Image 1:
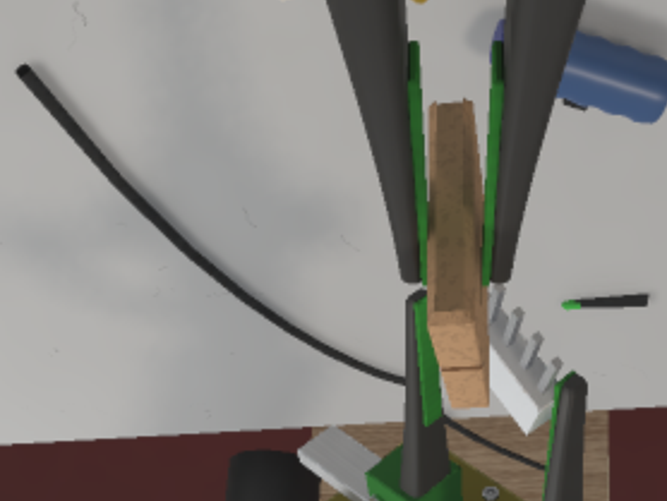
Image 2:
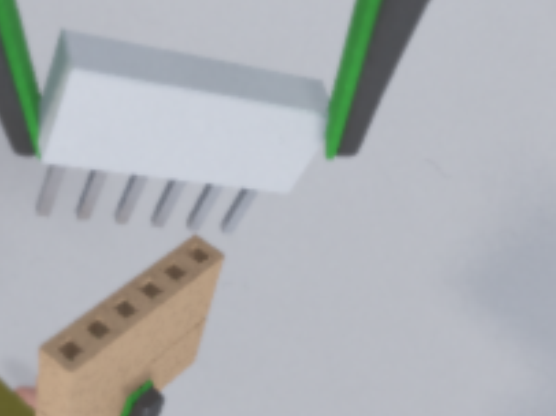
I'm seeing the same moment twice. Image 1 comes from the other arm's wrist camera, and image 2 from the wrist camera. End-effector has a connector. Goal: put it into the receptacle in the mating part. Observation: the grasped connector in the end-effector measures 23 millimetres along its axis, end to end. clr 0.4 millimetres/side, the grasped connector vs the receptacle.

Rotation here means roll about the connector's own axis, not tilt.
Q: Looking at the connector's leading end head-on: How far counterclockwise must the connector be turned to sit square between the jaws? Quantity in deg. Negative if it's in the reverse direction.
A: 13
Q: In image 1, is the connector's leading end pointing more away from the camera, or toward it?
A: Toward
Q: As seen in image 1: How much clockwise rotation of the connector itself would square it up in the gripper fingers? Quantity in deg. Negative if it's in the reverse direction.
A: -13
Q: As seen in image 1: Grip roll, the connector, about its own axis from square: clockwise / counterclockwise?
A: Clockwise
